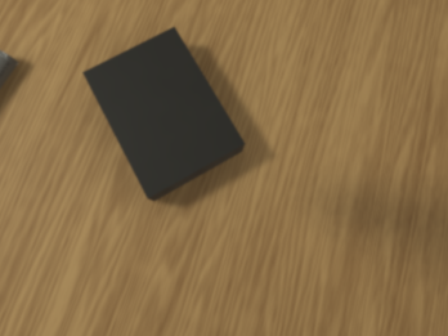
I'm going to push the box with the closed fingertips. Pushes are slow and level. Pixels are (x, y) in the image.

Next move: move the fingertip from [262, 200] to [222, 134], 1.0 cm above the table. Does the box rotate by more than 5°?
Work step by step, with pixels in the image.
In the image, it goes mostly up.
The center of mass is at [164, 113].
The push's line passes right of the center of mass.
Pushing up, right of the center of mass, turns it counterclockwise.
Answer: Yes.
